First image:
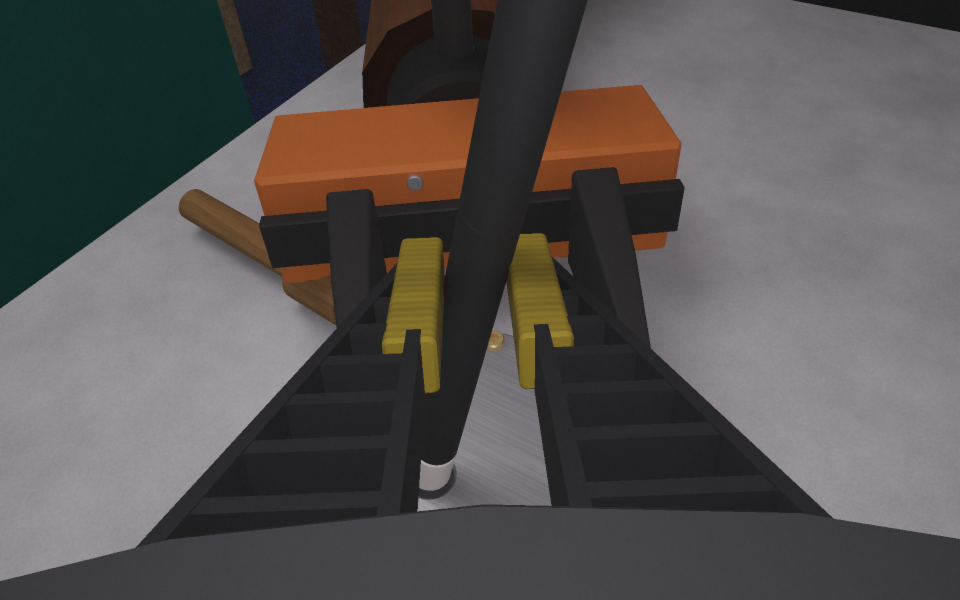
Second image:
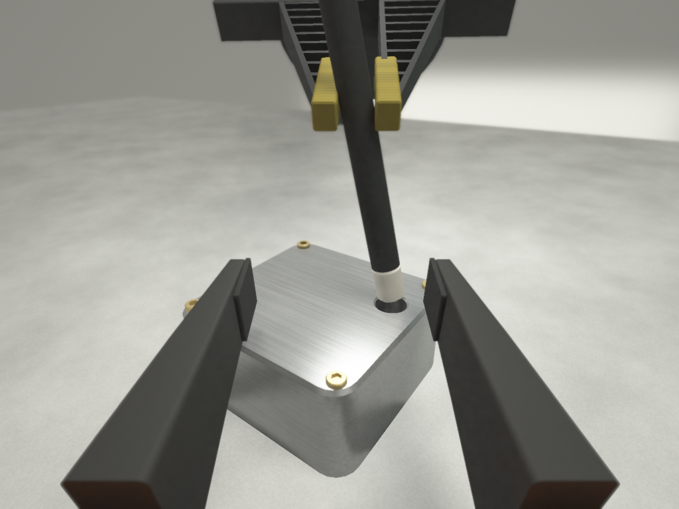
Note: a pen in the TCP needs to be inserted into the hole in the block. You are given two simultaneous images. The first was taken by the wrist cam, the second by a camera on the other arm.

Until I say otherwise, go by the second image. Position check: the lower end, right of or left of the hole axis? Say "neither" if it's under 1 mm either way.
neither
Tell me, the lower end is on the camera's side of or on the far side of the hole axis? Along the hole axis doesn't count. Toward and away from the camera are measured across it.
Far side
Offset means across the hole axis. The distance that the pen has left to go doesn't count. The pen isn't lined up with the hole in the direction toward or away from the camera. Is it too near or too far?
Too far
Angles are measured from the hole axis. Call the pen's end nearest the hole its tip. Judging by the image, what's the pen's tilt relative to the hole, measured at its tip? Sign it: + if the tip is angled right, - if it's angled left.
11.0°
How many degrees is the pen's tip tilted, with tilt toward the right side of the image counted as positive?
11.0°
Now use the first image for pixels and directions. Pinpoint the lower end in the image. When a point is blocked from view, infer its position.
[429, 472]
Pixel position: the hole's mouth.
[429, 474]
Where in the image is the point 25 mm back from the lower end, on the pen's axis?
[443, 414]
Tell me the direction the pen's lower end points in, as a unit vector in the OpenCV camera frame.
[-0.17, 0.66, 0.73]
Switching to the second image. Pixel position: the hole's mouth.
[391, 302]
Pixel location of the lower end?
[391, 296]
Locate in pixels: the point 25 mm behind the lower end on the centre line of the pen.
[379, 232]
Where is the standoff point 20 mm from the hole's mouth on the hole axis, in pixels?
[393, 252]
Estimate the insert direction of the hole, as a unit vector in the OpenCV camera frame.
[0.02, 0.89, 0.46]
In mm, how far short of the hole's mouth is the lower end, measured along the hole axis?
2.3 mm
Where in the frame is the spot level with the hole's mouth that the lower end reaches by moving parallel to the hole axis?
[390, 301]
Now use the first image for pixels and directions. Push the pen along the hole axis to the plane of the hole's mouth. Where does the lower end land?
[429, 477]
